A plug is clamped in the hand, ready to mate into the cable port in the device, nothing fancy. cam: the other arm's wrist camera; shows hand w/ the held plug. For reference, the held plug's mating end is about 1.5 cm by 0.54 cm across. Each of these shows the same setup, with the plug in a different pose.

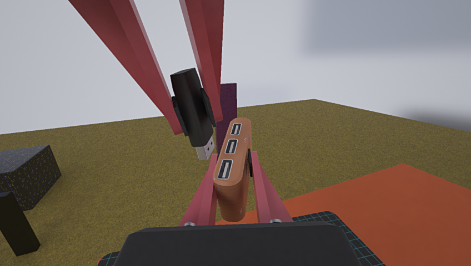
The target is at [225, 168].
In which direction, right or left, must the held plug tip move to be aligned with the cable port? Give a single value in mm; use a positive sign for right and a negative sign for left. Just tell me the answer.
8.6
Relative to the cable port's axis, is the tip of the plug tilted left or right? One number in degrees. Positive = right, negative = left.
4.0
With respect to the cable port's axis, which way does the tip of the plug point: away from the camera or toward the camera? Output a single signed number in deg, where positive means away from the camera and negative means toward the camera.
-10.1
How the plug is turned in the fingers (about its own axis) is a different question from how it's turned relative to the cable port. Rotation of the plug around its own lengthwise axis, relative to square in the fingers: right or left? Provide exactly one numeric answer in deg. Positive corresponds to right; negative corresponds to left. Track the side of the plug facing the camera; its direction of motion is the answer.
-27.6
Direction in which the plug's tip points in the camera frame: [0.20, 0.88, 0.42]

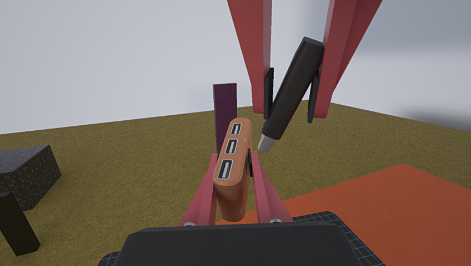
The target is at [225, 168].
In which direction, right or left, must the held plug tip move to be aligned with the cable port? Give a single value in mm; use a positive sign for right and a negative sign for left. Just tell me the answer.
-22.3
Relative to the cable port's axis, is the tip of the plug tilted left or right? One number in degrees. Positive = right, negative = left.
-20.2
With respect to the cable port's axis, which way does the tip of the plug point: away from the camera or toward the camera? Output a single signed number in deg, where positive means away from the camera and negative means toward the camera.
2.6
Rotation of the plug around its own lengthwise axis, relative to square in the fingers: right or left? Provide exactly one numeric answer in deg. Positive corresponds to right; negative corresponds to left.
0.8
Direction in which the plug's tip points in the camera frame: [-0.25, 0.77, 0.59]

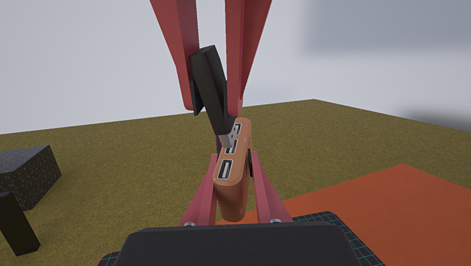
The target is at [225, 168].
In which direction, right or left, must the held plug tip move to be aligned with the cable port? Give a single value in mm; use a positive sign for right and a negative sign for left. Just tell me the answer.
-5.1
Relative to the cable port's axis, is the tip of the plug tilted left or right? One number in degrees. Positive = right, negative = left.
8.8
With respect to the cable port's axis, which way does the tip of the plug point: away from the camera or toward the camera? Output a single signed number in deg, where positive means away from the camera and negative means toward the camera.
-2.4
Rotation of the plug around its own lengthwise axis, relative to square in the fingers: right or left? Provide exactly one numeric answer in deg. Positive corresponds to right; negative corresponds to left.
2.3
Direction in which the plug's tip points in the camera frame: [0.25, 0.81, 0.53]

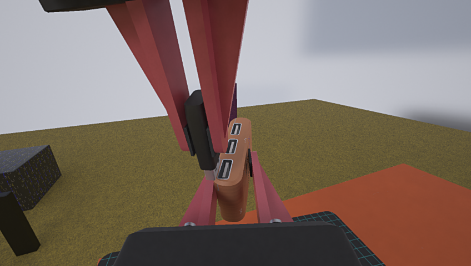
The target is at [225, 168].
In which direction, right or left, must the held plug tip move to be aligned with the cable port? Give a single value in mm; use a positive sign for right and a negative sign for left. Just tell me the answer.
6.9
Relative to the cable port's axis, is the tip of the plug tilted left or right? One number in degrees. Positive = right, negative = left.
0.3
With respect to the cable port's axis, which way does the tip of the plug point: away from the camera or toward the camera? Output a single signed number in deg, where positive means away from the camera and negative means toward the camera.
1.0
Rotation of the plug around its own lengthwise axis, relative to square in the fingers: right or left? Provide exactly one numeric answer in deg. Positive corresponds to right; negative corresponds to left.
0.8
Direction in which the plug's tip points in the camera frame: [0.10, 0.80, 0.59]

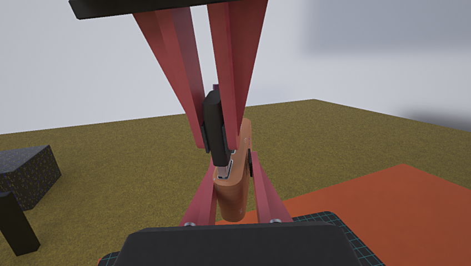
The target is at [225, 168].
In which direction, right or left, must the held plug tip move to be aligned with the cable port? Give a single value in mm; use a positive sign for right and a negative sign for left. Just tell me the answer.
0.0
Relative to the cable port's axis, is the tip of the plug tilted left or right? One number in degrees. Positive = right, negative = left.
0.0
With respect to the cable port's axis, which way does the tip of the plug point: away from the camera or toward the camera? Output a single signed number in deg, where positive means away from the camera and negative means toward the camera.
0.0
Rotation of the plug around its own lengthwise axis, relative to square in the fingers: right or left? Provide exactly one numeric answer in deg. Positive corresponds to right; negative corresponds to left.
0.0
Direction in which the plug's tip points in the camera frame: [0.10, 0.82, 0.57]
